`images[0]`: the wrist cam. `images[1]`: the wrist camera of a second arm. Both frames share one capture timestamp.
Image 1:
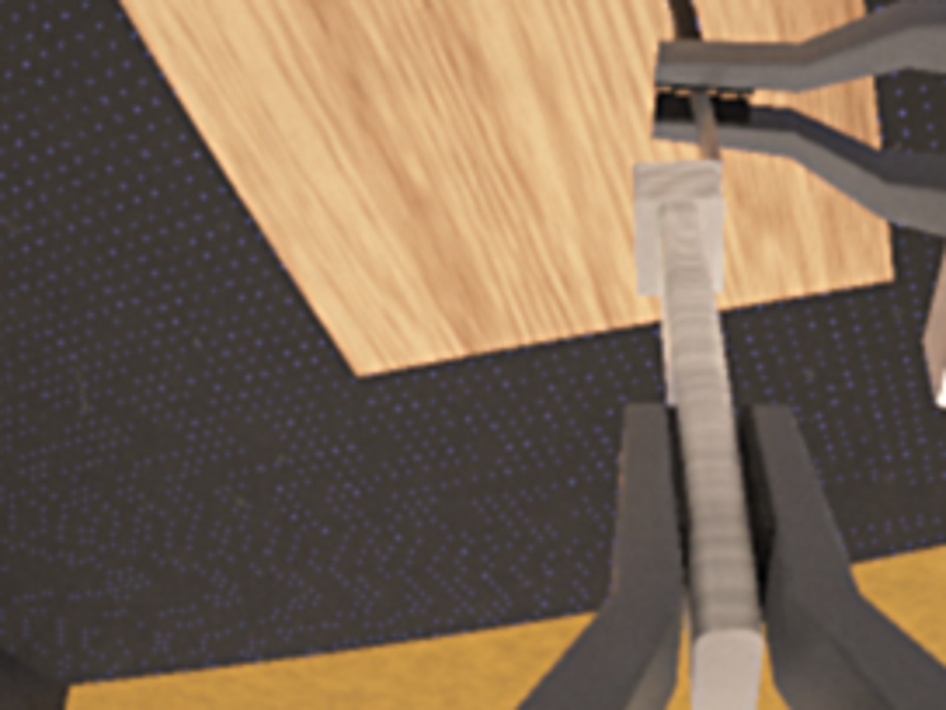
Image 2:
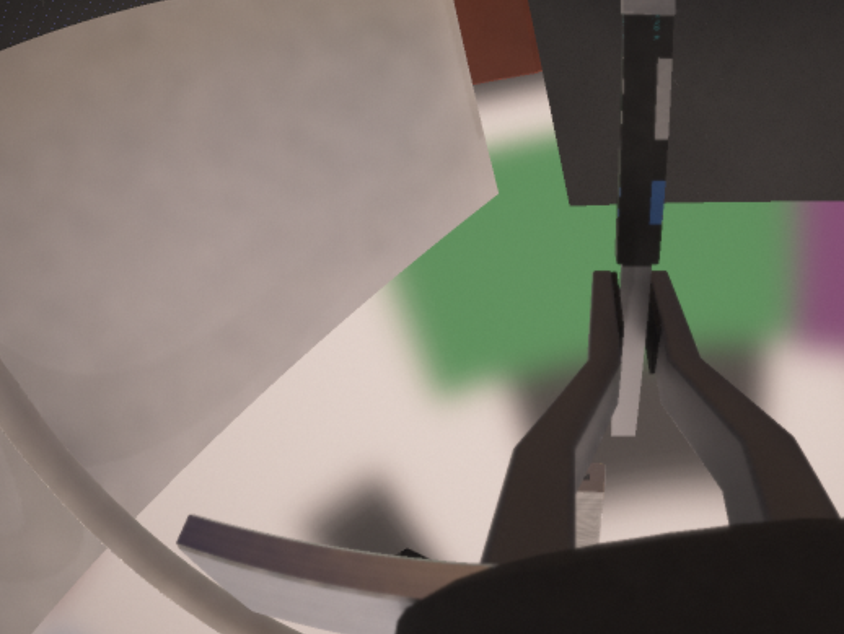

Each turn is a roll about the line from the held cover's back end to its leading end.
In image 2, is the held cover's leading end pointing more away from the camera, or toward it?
Toward
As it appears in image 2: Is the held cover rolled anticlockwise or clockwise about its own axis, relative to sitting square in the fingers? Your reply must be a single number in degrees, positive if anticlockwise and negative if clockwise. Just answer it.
-4
